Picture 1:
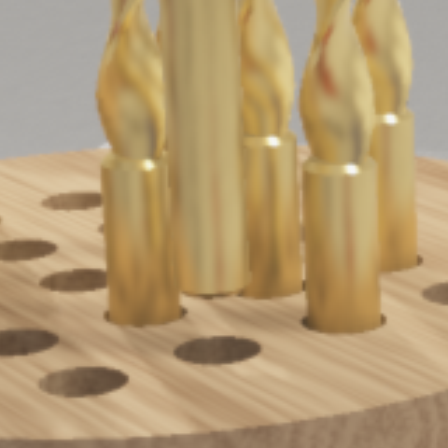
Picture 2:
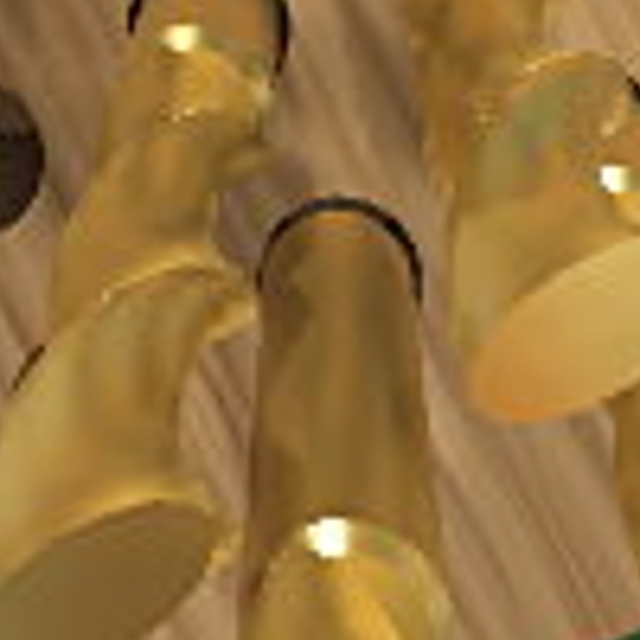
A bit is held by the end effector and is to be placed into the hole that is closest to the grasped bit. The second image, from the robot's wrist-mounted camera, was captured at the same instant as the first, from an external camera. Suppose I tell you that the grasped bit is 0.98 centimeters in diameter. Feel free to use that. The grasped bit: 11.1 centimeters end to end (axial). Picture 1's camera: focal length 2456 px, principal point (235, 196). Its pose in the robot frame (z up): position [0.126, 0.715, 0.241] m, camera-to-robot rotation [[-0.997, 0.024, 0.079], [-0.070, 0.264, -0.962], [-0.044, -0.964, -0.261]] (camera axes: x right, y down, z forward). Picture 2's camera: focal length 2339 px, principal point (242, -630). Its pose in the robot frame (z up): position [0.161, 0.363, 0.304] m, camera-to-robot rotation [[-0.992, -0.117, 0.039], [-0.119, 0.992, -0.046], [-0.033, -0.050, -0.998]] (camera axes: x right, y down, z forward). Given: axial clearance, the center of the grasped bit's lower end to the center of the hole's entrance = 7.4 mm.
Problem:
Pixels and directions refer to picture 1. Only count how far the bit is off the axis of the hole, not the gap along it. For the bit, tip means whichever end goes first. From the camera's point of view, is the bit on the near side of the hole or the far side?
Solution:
The far side.
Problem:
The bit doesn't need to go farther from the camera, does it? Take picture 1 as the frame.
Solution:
No, it doesn't.
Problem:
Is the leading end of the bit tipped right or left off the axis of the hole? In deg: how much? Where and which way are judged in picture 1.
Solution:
0.0 degrees
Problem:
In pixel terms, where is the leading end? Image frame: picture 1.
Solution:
(212, 290)
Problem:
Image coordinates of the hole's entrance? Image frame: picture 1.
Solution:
(217, 350)
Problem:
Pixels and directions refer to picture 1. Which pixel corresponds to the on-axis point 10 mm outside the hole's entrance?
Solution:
(213, 275)
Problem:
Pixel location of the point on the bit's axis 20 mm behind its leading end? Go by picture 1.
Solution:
(204, 138)
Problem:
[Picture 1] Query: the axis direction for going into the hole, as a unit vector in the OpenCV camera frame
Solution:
[0.04, 0.96, 0.26]
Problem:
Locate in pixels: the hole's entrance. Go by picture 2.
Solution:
(339, 280)
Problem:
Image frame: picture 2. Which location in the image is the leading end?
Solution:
(337, 282)
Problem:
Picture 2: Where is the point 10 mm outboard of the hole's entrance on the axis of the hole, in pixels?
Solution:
(341, 332)
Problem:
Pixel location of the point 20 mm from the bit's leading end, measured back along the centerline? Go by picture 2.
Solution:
(339, 394)
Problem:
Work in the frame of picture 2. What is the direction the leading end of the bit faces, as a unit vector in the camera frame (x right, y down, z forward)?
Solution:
[0.03, 0.07, 1.00]
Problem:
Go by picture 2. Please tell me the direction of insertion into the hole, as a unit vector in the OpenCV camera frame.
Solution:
[0.03, 0.05, 1.00]
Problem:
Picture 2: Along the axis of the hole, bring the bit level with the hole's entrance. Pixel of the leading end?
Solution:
(336, 246)
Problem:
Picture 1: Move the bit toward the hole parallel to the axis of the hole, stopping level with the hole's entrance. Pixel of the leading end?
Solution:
(215, 344)
